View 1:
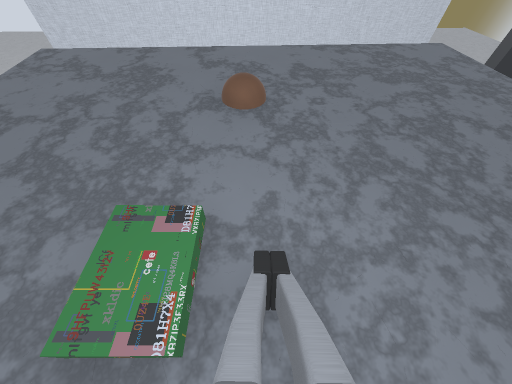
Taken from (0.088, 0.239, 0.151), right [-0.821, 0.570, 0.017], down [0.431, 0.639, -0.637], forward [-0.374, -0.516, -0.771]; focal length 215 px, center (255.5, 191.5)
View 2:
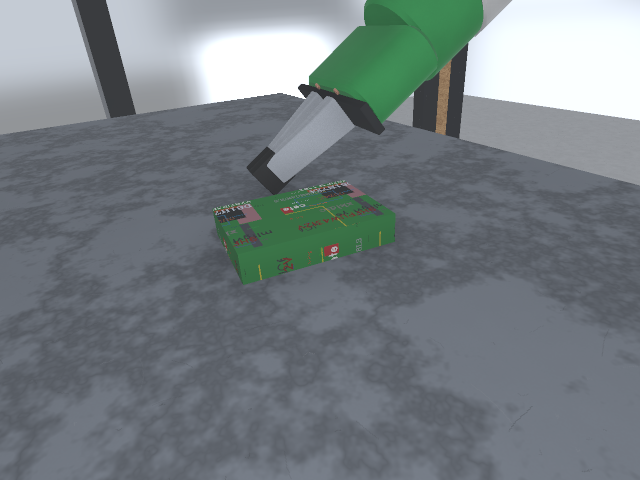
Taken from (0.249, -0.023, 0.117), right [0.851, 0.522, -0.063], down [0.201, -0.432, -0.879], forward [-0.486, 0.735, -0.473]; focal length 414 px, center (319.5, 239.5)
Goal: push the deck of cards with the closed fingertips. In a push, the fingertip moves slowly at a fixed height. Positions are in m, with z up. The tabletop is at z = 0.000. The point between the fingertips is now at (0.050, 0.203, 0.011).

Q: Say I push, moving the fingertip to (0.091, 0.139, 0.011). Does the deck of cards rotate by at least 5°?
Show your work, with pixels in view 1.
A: The push goes from (268, 267) to (172, 227).
In view 1, it goes mostly left.
The center of mass is at (144, 269).
The push's line passes above the center of mass.
Pushing left, above the center of mass, turns it counterclockwise.
Answer: Yes
